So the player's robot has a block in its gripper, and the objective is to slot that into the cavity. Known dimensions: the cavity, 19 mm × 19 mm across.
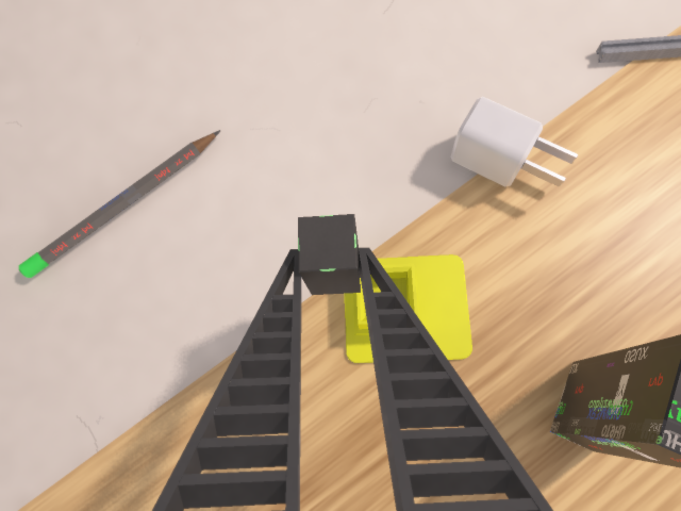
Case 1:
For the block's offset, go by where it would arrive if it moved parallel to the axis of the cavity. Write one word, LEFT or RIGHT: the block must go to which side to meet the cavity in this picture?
RIGHT

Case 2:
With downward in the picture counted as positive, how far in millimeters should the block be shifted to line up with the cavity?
+3 mm

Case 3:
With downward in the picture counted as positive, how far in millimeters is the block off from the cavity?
-3 mm
